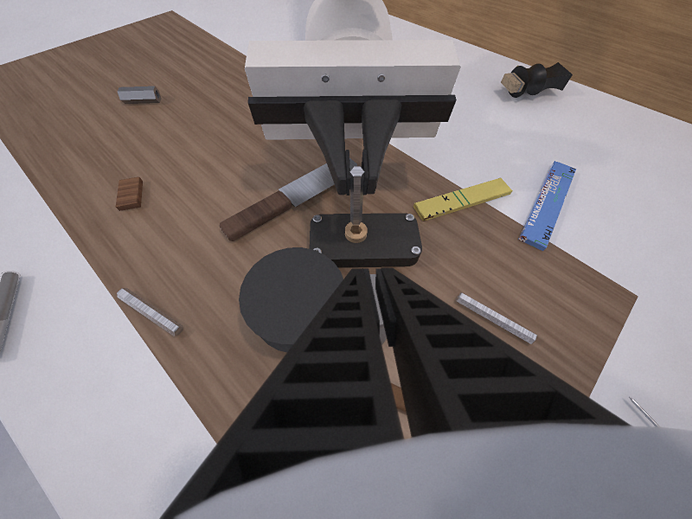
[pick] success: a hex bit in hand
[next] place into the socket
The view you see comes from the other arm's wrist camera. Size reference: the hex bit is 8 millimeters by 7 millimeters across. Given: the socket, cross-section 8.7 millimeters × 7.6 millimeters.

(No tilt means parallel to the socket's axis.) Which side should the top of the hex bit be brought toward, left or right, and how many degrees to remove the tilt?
Right, 2.0°
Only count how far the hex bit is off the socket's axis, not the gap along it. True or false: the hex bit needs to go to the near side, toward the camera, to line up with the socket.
True
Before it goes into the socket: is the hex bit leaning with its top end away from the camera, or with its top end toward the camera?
toward
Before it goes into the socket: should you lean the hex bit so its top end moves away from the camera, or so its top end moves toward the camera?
away
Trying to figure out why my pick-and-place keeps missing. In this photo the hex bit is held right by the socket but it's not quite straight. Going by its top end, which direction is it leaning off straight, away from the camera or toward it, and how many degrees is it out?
Toward the camera, 7.1°
